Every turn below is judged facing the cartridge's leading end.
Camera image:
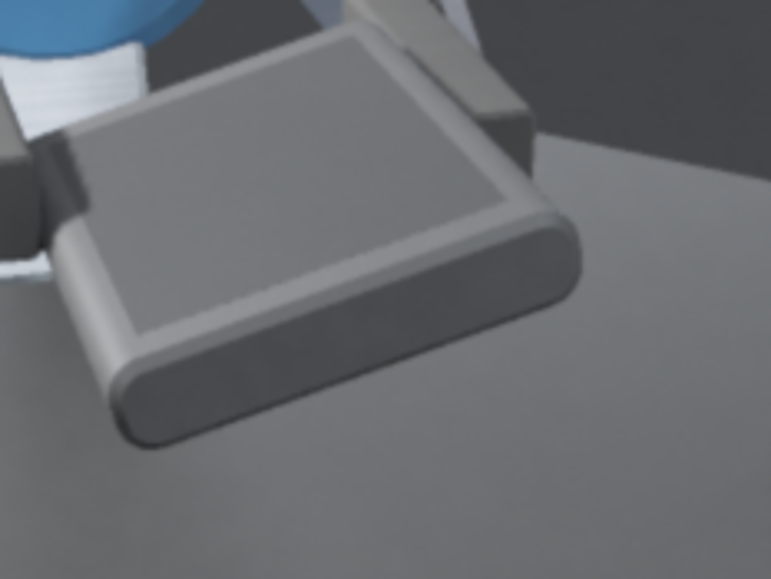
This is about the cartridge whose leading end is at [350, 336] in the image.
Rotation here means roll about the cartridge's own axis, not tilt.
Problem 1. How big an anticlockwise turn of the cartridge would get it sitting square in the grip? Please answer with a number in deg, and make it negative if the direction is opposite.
-14.5
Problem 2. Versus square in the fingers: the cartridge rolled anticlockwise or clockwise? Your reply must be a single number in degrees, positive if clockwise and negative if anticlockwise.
-14.5
